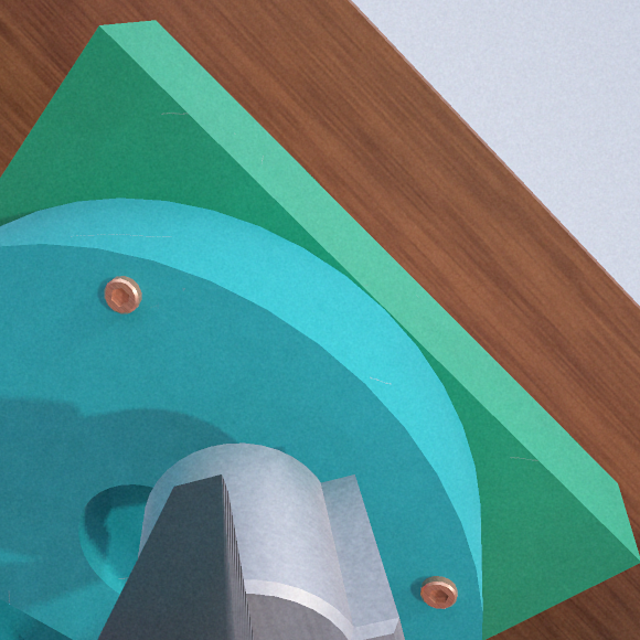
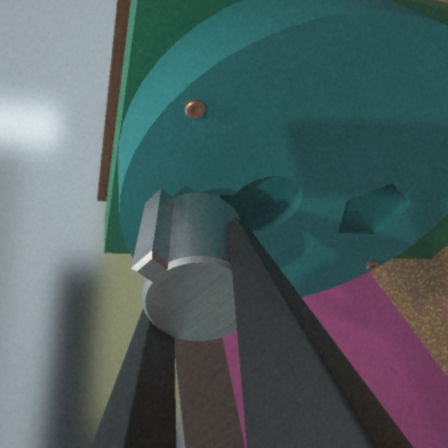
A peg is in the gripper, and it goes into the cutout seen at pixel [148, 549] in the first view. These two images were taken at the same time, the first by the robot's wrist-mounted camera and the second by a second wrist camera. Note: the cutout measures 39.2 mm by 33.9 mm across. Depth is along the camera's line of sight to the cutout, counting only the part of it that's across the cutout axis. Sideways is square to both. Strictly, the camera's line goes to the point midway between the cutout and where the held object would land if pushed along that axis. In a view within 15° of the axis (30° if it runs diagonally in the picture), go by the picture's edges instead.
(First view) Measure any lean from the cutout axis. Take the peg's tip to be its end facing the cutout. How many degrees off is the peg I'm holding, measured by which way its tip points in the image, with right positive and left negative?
-14°
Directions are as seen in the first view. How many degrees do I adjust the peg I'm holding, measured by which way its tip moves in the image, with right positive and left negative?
14°
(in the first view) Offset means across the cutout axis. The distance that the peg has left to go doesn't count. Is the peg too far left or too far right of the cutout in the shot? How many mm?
Right, 12.8 mm
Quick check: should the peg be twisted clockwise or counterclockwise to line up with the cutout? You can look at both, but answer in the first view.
counterclockwise
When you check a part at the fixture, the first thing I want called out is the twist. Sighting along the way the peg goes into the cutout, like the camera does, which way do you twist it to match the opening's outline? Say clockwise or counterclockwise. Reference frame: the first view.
counterclockwise
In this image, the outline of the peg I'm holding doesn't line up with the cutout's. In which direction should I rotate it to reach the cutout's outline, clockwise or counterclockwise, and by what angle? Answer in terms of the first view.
Counterclockwise, 32°.
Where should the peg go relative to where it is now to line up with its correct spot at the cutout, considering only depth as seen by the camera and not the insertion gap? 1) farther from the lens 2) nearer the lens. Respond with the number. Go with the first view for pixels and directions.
1
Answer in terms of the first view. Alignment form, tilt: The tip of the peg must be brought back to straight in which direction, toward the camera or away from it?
The tip must be brought back 8° toward the camera.
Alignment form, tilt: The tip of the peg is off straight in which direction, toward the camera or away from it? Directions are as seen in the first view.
The tip is off straight by 8° away from the camera.
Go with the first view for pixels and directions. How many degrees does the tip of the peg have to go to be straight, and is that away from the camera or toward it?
8°, toward the camera
